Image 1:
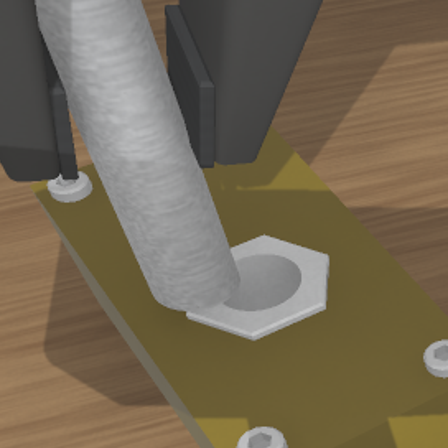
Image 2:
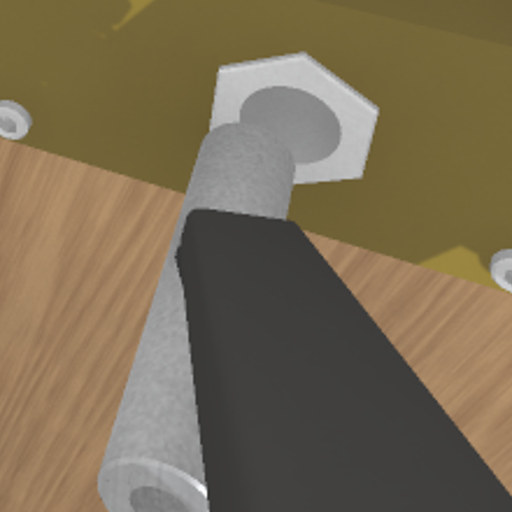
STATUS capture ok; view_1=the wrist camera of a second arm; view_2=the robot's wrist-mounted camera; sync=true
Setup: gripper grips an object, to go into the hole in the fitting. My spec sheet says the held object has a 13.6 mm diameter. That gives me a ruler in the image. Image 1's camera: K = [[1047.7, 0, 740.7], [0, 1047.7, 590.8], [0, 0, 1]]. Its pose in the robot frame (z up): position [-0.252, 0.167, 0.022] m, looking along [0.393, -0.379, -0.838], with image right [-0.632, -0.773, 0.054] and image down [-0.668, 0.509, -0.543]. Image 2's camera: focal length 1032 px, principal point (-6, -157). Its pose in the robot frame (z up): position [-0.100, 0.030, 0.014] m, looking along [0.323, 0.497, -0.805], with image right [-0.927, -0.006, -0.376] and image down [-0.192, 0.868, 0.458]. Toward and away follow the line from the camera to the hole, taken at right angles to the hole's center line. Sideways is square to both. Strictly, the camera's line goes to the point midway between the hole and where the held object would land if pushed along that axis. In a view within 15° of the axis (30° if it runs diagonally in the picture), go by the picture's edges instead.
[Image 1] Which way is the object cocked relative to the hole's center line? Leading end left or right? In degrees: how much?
3.2° left
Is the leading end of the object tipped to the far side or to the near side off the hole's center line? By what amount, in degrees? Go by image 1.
0.3° to the near side
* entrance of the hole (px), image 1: (258, 282)
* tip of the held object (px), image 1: (196, 283)
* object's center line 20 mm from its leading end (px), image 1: (152, 175)
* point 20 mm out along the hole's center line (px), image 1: (213, 176)
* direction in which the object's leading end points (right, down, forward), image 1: [-0.10, 0.57, 0.82]
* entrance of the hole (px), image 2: (289, 125)
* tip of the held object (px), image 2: (247, 160)
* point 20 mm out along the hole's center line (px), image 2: (266, 234)
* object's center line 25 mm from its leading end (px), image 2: (213, 292)
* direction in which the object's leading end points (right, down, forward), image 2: [0.37, -0.41, 0.83]
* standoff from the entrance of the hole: 0.5 mm
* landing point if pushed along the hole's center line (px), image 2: (247, 158)
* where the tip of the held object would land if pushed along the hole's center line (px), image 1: (197, 285)
